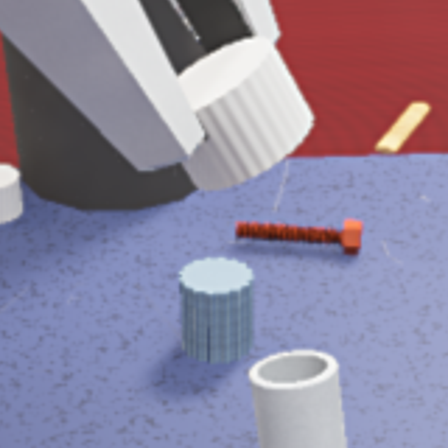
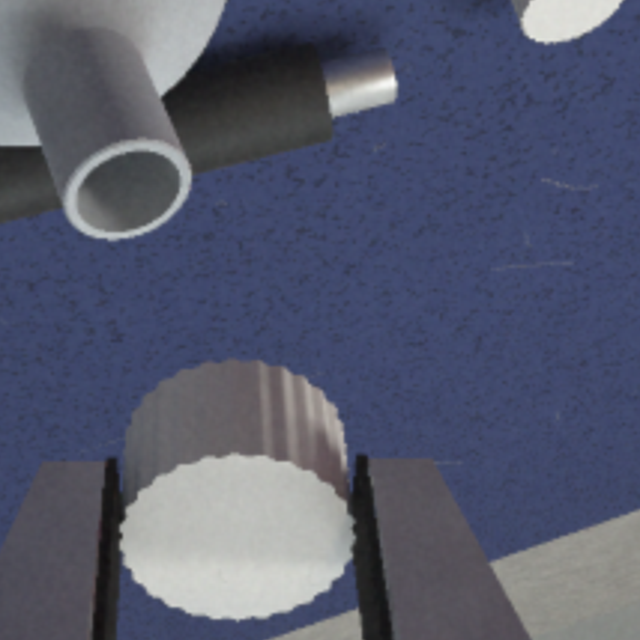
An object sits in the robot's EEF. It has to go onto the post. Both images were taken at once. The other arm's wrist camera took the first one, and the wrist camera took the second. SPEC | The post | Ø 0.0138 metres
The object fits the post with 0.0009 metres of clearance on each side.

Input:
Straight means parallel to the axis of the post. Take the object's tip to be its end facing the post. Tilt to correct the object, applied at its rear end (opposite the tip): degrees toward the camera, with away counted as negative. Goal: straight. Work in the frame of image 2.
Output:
-19.6°
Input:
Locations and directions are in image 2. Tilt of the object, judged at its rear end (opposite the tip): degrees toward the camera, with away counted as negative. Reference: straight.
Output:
19.6°
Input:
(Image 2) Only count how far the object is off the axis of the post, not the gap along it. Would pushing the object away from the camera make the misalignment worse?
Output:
No
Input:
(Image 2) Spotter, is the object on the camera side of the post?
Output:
Yes
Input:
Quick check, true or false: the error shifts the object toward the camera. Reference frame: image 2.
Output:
True
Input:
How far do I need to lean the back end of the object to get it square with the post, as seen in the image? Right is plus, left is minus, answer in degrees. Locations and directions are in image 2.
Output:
13.1°
